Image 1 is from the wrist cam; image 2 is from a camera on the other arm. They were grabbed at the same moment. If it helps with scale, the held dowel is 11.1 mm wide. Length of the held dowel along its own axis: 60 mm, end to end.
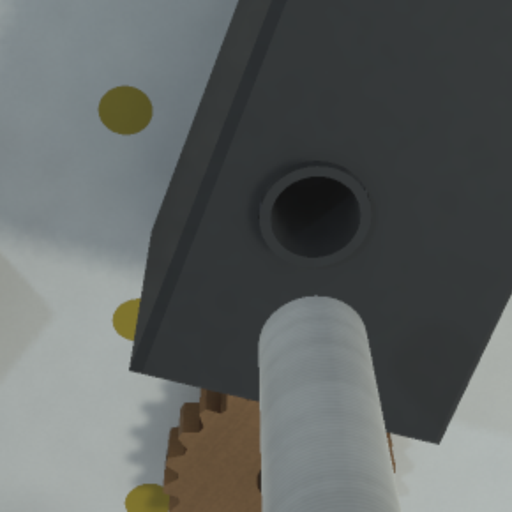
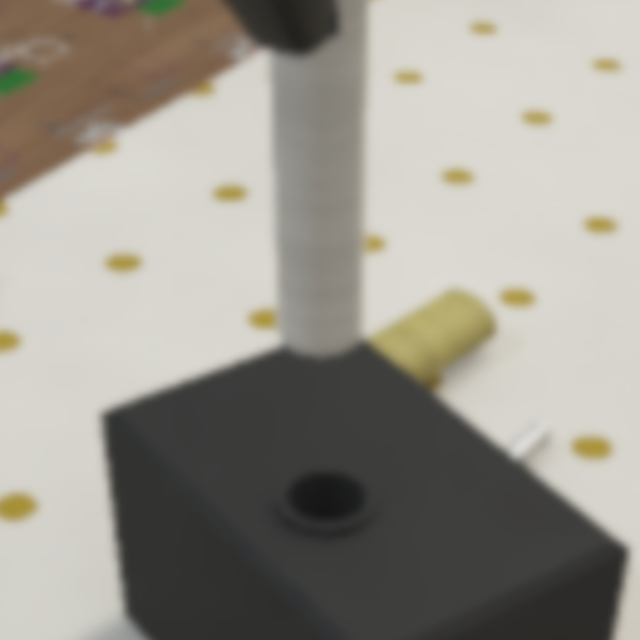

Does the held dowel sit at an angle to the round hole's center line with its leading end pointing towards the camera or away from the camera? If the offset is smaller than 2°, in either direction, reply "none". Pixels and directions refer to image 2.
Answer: none
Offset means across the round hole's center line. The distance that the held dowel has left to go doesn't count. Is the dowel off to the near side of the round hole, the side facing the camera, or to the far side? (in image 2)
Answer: near
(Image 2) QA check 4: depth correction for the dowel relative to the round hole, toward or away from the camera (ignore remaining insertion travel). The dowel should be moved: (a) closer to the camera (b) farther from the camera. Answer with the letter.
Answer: b
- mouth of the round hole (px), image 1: [315, 217]
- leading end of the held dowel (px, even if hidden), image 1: [312, 339]
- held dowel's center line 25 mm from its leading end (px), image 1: [331, 507]
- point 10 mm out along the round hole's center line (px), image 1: [321, 254]
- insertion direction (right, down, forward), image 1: [-0.19, -0.33, 0.92]
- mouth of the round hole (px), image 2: [326, 496]
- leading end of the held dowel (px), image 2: [320, 334]
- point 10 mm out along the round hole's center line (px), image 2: [327, 437]
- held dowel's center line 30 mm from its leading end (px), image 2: [319, 103]
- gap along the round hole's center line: 27.4 mm
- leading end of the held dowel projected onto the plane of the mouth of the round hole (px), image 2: [320, 505]
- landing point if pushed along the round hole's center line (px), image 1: [298, 221]
